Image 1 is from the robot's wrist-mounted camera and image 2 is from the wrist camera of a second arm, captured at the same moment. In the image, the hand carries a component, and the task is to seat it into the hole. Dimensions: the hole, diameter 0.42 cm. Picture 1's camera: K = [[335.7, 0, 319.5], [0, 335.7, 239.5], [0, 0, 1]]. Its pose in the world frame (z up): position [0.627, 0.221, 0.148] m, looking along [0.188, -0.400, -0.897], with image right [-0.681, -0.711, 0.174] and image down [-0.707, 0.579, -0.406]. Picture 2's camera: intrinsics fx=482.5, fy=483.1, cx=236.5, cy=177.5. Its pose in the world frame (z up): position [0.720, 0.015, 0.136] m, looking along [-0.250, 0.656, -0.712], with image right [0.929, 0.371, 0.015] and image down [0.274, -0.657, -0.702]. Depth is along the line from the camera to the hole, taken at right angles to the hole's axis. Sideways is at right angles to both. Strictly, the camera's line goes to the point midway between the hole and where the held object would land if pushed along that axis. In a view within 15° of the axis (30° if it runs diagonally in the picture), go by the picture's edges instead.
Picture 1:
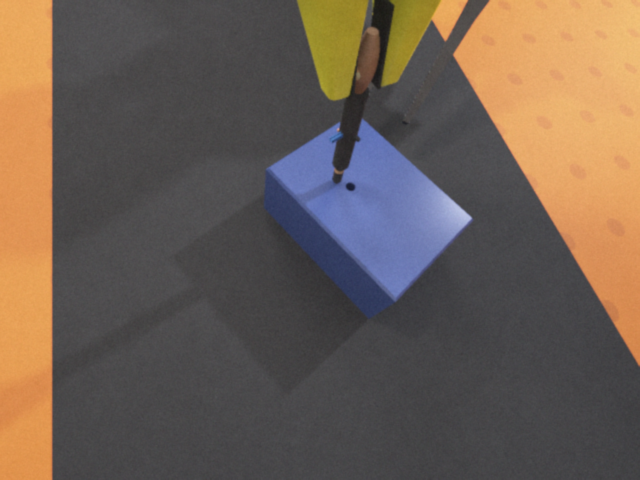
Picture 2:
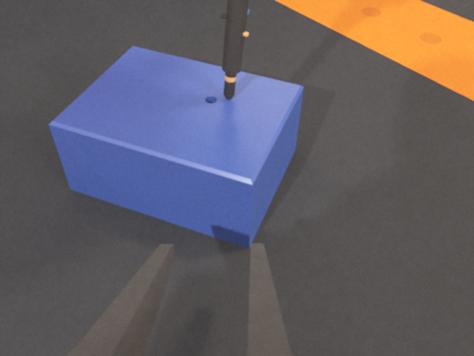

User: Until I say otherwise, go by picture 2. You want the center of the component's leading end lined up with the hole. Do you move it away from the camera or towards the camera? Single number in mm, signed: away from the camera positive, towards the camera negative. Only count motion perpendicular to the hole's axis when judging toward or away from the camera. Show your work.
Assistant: Picture 2: lower end at (228, 97), hole at (211, 99)
Picture 1: lower end at (336, 181), hole at (350, 186)
Let g be the gap along the axis, d the offset away from picture 2's camera, and s the offset to the right in picture 2
s ≈ 6.3 mm
In picture 2 it looks 0.5 mm out along the axis: 0.81 g + 0.59 d - 0.01 s = 0.5
In picture 1 it looks -0.5 mm out along the axis: 0.6 g - 0.8 d - 0.01 s = -0.5
Solving: g = 0.2 mm, d = 0.7 mm
So: -0.7

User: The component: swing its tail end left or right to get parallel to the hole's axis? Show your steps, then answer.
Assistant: Lower end at (228, 97)
30 mm back along its center line: (236, 19)
If it were straight, that would be at (228, 19)
The difference has a component of 7.5 px right
At about 3.18 px/mm, that's 7.5 / 3.18 = 2.4 mm
Its tail end leans asin(2.4 / 30) = 5° that way, so its lower end points left
So: left

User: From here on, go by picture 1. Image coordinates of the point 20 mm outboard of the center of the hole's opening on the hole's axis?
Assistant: (364, 156)

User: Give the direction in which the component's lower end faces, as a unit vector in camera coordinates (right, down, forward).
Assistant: [-0.10, 0.43, 0.90]

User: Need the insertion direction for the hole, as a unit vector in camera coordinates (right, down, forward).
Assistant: [-0.17, 0.41, 0.90]

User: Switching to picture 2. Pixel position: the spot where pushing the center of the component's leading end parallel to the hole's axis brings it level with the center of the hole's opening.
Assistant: (228, 98)

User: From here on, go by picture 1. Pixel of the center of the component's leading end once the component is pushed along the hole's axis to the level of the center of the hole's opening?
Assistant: (336, 181)

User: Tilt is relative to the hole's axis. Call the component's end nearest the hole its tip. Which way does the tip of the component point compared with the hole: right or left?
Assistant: Right

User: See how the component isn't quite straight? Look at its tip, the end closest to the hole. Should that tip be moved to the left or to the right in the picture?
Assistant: Left
